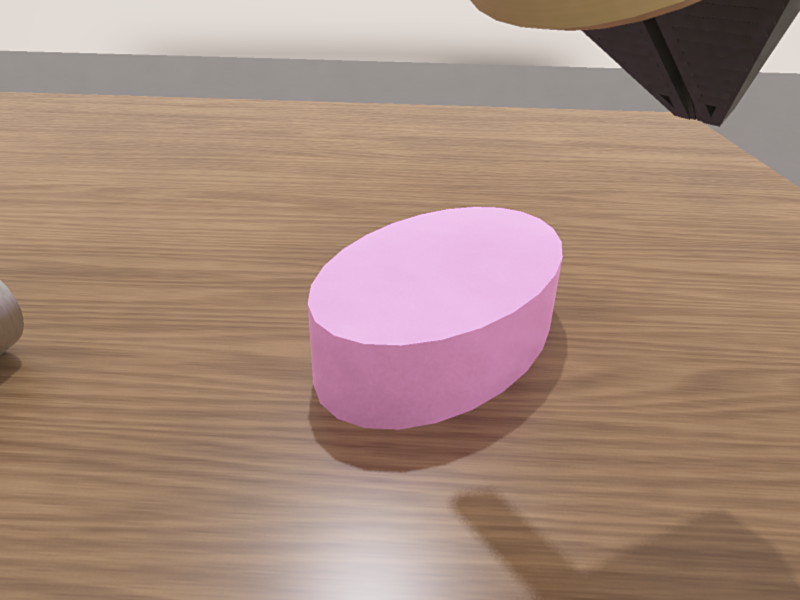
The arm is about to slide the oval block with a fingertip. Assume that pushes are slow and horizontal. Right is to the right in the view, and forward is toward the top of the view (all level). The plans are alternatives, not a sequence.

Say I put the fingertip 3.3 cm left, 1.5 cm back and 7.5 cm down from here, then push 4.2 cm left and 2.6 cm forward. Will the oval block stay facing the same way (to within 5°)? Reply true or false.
false

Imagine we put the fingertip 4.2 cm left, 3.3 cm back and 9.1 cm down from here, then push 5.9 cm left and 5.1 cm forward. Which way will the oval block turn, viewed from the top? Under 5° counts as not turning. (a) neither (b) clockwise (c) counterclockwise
b

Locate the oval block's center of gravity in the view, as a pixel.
(443, 299)

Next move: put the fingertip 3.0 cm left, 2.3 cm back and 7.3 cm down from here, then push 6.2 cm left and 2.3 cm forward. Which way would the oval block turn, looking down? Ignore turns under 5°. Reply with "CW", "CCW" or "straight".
CW

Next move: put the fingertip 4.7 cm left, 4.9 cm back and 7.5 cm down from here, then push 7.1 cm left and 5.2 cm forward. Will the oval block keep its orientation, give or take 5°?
No.

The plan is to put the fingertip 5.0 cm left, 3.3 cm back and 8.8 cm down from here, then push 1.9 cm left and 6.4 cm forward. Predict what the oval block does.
It slides, and turns clockwise by about 30° (seen from above).
